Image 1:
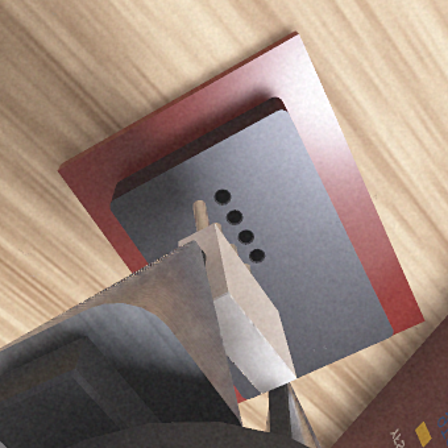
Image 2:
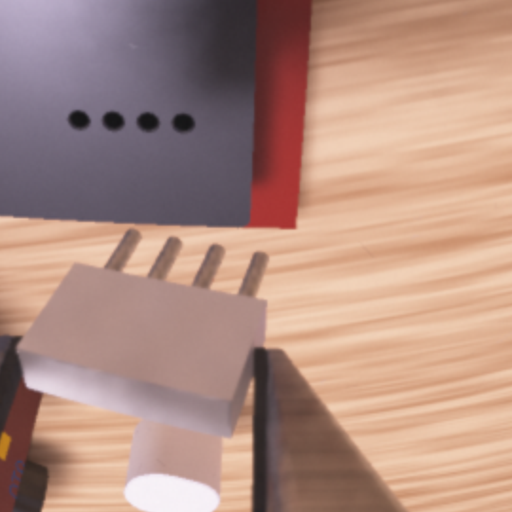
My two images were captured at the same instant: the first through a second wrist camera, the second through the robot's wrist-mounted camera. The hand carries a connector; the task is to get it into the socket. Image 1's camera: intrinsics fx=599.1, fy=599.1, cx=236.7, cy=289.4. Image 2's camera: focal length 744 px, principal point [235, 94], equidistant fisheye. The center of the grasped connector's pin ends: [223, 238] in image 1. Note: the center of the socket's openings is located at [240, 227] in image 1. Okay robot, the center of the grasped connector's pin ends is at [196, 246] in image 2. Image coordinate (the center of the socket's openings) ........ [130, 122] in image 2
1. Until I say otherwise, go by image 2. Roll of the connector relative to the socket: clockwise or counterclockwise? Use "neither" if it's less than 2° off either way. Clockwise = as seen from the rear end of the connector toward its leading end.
neither
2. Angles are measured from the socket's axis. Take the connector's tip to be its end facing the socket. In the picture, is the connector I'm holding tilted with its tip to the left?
No
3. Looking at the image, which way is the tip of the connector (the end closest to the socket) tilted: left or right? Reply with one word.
right
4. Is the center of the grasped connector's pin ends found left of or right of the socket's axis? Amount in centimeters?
1.8 cm right
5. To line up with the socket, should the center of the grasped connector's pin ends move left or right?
Left
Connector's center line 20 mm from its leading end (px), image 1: [234, 293]
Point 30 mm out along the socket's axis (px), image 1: [247, 273]
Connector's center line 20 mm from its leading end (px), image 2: [158, 321]
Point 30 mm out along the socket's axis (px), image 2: [107, 201]
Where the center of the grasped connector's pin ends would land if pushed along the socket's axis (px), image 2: [208, 129]
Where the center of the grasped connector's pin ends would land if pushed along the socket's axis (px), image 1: [217, 179]
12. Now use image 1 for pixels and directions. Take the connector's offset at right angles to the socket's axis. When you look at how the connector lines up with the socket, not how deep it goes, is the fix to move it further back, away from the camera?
Yes
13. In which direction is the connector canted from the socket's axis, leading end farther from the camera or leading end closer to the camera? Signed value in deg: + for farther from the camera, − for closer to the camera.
-12.9
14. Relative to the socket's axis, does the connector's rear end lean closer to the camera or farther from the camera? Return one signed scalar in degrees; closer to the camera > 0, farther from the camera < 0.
-12.9
